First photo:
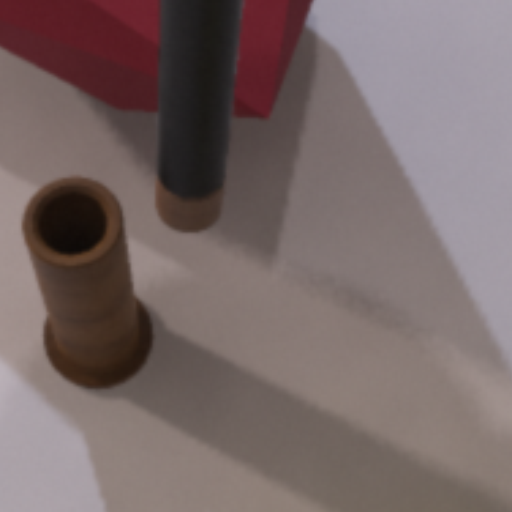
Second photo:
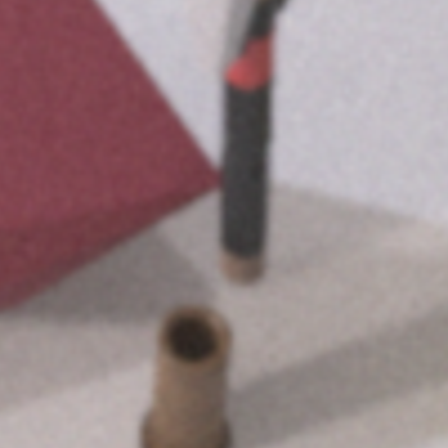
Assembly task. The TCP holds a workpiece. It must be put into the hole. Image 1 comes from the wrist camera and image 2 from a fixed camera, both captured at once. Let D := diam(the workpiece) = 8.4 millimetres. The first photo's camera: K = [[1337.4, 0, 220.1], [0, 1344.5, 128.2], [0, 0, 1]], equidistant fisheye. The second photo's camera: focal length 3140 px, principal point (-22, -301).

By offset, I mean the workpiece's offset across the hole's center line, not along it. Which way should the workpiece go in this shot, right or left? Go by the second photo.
It should go left.
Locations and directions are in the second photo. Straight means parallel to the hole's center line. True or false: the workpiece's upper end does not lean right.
true
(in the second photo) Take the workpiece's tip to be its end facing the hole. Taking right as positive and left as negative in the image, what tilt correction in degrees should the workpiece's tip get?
-3°
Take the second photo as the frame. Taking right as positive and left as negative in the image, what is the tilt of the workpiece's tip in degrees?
3°
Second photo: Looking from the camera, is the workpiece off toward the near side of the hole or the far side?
Far side
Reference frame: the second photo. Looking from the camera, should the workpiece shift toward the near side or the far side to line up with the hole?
Near side
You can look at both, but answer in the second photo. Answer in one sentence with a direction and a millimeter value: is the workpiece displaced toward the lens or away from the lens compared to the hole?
It is displaced 13.1 mm away from the lens.
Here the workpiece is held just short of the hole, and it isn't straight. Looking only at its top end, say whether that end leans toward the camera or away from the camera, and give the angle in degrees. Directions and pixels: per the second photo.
Away from the camera, 5°
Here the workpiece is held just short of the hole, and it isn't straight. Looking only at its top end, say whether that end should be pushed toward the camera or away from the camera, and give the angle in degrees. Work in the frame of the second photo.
Toward the camera, 5°
